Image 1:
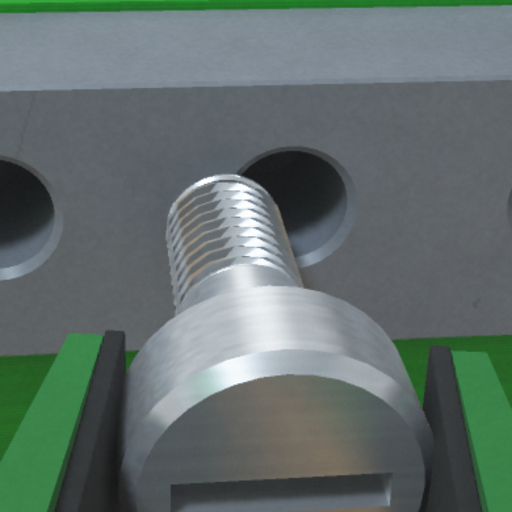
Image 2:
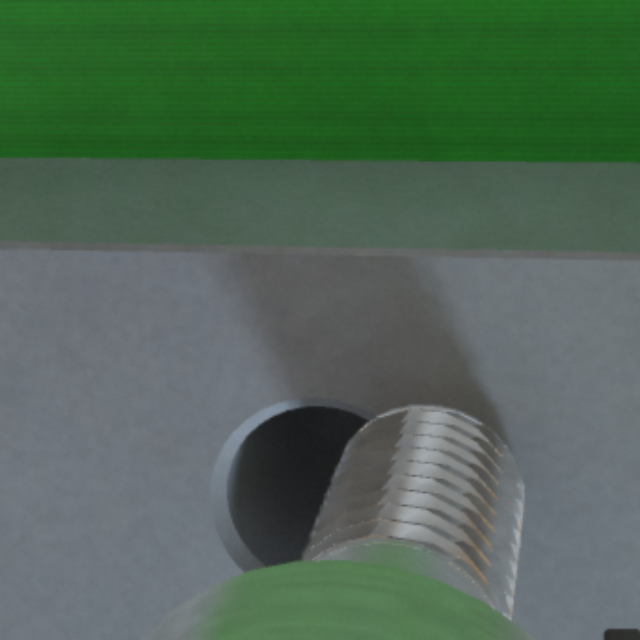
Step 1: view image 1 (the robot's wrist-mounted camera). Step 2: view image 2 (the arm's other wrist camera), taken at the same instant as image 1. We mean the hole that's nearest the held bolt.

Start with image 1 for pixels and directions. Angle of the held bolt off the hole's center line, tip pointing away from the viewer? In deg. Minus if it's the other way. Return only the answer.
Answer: 0
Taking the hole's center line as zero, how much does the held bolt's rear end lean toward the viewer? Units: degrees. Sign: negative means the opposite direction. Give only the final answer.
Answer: 0
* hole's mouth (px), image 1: [289, 209]
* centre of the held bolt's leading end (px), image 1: [222, 224]
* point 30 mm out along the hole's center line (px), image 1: [345, 375]
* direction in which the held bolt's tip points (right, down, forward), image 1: [-0.10, -0.46, 0.88]
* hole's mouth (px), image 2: [320, 504]
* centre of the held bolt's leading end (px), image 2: [429, 490]
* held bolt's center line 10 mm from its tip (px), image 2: [410, 564]
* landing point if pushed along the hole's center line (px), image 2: [429, 489]
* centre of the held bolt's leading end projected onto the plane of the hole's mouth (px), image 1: [222, 223]
